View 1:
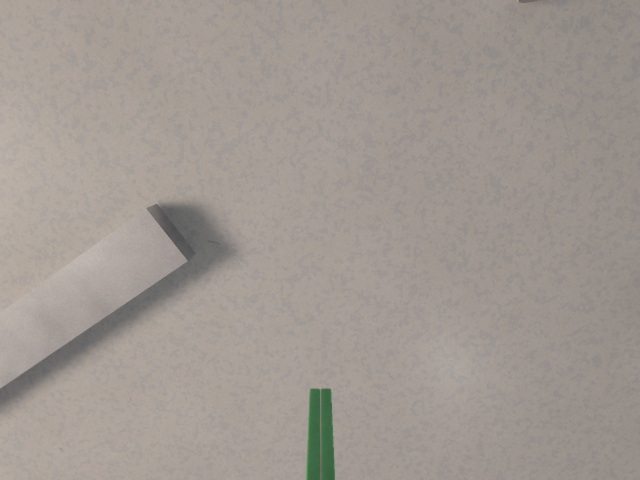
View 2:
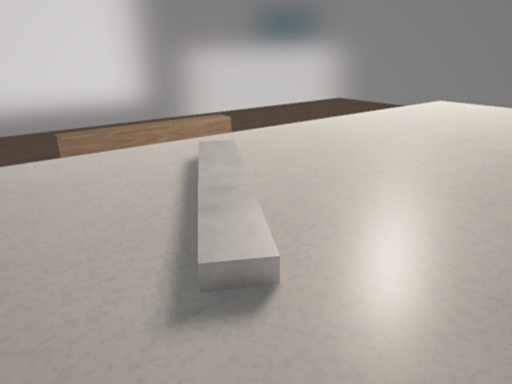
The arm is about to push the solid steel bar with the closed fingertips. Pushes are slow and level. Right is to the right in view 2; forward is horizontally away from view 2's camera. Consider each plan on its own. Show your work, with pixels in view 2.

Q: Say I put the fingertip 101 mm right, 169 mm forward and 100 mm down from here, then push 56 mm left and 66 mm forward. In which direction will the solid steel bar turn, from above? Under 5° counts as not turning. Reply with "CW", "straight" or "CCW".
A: Center of mass: [223, 186]
Path: [288, 187] to [218, 163]
Looking along the push, its line passes 34 mm right of the center of mass.
Pushing on the right turns it counterclockwise.
Answer: CCW

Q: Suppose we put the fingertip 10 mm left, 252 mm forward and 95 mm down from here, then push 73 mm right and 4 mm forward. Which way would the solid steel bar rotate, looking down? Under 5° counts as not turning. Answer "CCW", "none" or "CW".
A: Center of mass: [223, 186]
Path: [160, 154] to [239, 151]
Looking along the push, its line passes 84 mm left of the center of mass.
Pushing on the left turns it clockwise.
Answer: CW

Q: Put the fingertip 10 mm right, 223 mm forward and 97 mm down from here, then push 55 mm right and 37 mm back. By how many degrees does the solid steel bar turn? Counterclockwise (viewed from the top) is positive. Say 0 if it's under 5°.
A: Center of mass: [223, 186]
Path: [175, 165] to [237, 178]
Looking along the push, its line passes 18 mm left of the center of mass.
Pushing on the left turns it clockwise.
Answer: -18

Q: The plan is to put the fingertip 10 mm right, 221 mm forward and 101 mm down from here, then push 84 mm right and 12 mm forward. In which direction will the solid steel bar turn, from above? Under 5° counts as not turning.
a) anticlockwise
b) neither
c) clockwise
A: Center of mass: [223, 186]
Path: [175, 170] to [274, 164]
Looking along the push, its line passes 56 mm left of the center of mass.
Pushing on the left turns it clockwise.
Answer: c
